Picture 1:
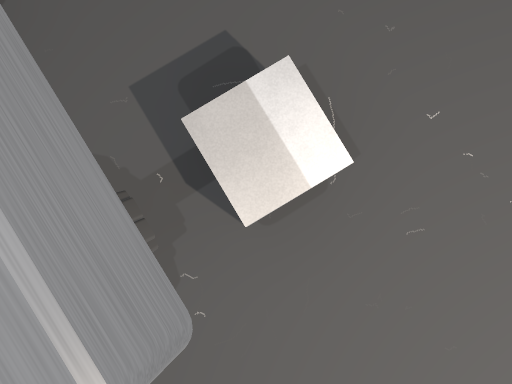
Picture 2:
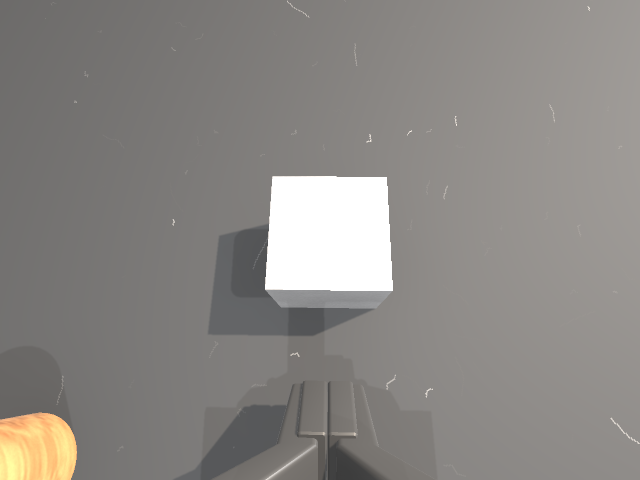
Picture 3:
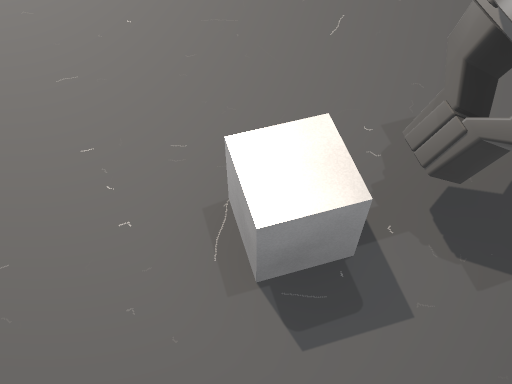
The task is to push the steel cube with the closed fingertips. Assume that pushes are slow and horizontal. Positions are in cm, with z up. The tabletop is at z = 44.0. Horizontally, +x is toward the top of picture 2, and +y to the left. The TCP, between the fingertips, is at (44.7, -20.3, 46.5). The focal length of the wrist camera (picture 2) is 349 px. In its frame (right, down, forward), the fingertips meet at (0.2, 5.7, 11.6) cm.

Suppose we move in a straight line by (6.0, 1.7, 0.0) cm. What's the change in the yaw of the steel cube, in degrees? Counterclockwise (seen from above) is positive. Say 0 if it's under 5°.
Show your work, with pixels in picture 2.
The push goes from (327, 413) to (281, 242).
In picture 2, it goes mostly up.
The center of mass is at (328, 248).
The push's line passes left of the center of mass.
Pushing up, left of the center of mass, turns it clockwise.
Answer: -36
